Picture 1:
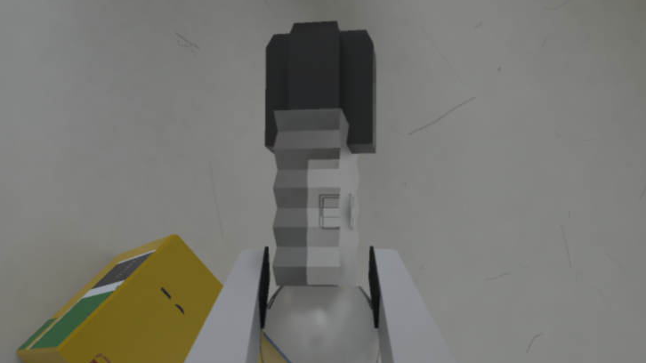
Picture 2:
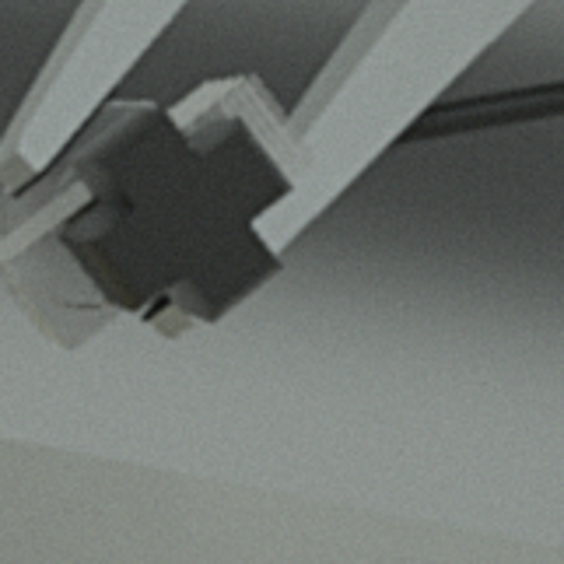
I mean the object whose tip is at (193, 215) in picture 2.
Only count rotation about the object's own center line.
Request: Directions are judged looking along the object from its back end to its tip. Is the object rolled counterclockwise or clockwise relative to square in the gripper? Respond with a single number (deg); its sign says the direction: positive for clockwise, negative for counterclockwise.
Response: -9

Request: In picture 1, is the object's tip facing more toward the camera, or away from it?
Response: Away
